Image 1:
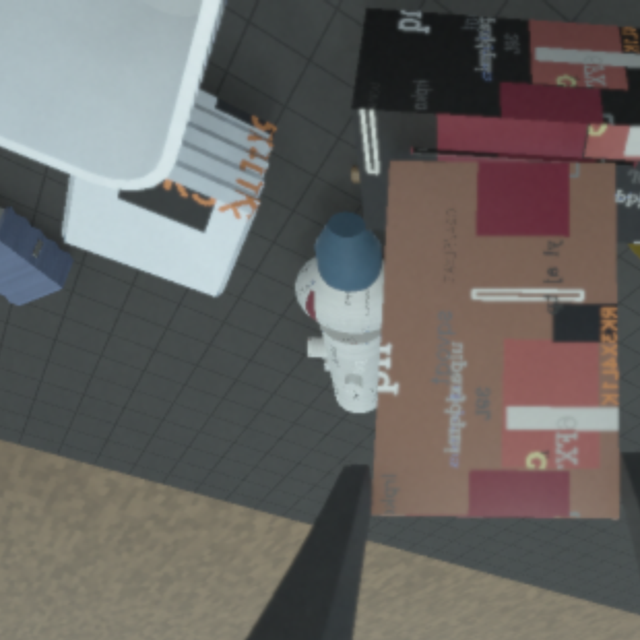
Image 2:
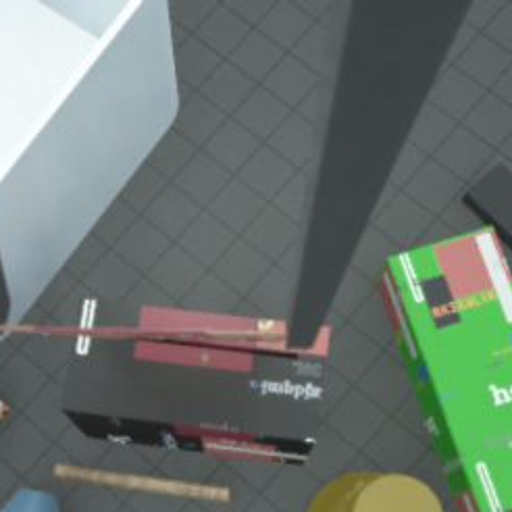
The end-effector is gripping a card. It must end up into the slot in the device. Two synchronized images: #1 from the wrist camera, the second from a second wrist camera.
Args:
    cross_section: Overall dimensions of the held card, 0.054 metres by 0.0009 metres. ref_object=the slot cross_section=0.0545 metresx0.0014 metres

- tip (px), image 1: [502, 162]
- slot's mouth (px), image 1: [525, 157]
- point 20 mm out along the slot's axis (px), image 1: [527, 214]
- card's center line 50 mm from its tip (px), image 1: [498, 360]
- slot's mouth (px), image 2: [206, 345]
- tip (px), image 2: [188, 338]
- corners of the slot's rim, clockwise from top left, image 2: [120, 333], [295, 353], [294, 358], [120, 337]
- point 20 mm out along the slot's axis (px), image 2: [204, 321]
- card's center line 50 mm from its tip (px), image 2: [164, 334]
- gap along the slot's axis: 3.0 mm
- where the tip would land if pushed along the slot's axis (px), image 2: [188, 341]
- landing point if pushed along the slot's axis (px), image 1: [502, 154]
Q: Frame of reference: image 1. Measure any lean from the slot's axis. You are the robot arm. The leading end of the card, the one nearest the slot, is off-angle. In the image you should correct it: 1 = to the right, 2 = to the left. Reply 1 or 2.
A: 2
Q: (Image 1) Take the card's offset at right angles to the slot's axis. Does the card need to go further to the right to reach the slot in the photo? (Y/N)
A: Y
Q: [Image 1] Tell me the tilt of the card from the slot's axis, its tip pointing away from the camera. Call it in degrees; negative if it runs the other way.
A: -18
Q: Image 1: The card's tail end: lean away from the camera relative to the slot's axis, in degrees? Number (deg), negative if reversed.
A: +18
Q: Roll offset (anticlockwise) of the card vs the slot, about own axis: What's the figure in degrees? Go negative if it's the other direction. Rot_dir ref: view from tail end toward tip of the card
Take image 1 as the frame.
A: +5
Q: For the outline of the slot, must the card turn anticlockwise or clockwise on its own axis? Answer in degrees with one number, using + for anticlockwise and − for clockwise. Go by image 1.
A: -5
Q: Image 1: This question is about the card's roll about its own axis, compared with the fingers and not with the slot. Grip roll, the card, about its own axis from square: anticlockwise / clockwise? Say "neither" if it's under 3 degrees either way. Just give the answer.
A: neither
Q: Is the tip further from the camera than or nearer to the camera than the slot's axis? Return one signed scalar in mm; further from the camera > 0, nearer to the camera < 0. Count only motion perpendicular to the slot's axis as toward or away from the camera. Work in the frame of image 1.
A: -1.1
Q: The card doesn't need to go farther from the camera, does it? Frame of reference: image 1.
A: Yes, it does.
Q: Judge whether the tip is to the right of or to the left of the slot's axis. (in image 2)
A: left
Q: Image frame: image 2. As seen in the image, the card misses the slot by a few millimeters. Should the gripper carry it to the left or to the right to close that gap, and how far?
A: To the right, 5.2 mm
